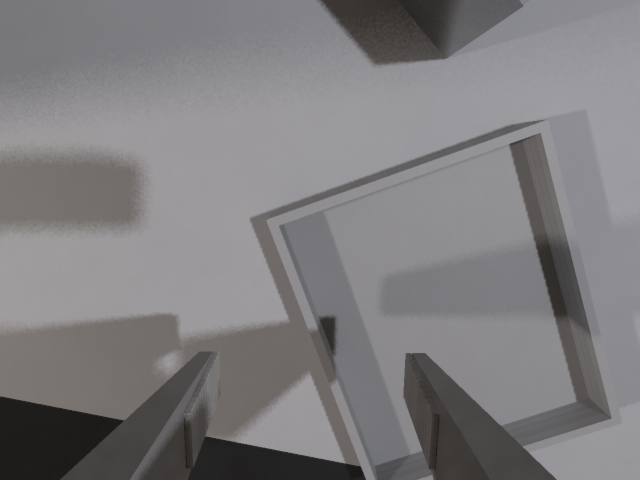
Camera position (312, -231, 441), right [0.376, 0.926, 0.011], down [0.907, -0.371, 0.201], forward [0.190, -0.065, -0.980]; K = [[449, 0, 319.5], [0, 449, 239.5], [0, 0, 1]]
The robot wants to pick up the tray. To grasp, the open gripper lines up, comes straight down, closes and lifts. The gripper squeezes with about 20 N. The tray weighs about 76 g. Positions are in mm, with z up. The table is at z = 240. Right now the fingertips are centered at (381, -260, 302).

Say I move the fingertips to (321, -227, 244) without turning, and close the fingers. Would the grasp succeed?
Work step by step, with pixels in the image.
Open fingertips: (260, 162) and (403, 164)
Their height above the table: 4 mm
Way in: a finger hits the tray at (410, 178).
Answer: No.
